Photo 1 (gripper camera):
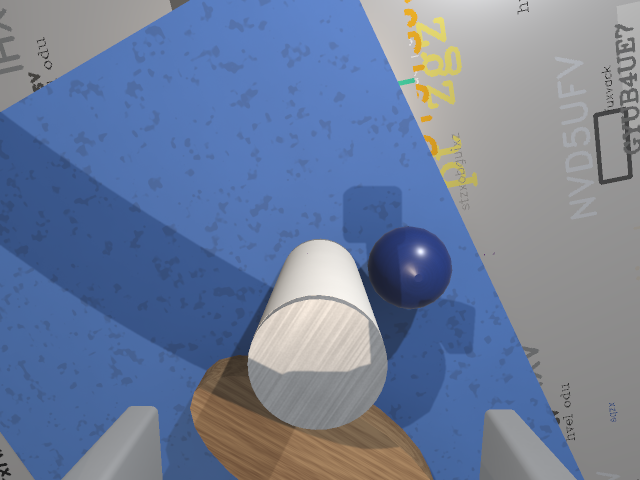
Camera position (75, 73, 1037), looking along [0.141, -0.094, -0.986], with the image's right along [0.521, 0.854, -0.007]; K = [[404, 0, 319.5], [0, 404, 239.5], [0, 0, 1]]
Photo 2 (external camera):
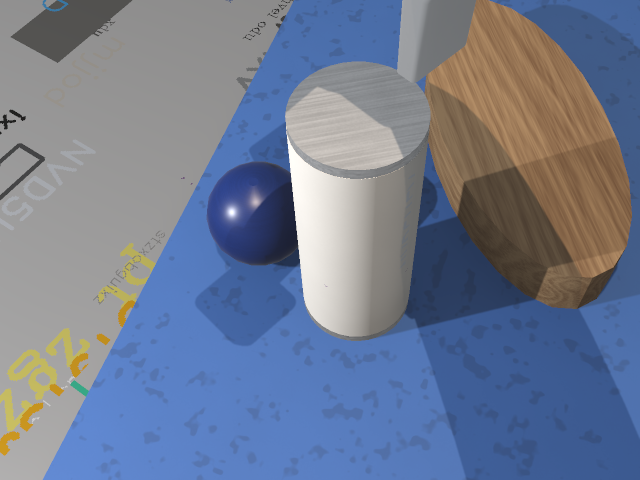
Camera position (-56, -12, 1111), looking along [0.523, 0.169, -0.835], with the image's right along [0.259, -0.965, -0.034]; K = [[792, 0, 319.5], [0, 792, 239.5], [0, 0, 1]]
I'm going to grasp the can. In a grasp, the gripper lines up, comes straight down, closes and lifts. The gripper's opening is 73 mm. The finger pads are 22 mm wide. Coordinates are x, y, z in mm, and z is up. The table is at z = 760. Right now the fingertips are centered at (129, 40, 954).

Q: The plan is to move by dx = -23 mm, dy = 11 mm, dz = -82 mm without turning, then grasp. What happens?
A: A finger catches its edge, and pushes it aside.
